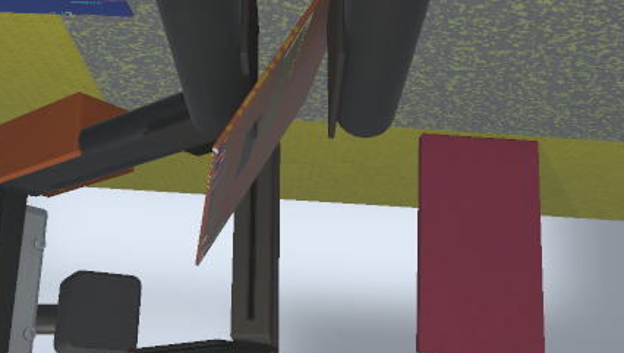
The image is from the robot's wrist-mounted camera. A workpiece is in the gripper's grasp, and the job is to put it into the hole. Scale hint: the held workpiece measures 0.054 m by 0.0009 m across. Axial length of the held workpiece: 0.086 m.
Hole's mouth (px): [252, 212]
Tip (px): [253, 178]
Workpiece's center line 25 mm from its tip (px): [263, 145]
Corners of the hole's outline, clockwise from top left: [252, 118], [256, 118], [253, 313], [248, 313]
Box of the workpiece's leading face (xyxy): [198, 102, 303, 262]
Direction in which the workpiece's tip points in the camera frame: [-0.14, 0.36, 0.92]
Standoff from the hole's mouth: 2.1 mm
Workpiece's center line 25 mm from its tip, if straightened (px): [248, 145]
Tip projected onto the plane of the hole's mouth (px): [253, 181]
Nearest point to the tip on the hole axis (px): [252, 209]

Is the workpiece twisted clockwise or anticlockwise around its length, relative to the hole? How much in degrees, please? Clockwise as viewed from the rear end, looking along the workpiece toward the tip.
30° clockwise

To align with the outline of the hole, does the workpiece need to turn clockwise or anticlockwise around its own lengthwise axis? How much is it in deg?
30° anticlockwise

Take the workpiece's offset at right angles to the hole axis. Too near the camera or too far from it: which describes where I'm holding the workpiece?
Too far from it.

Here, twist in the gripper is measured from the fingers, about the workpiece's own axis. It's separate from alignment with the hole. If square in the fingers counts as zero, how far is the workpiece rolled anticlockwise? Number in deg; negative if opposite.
-30
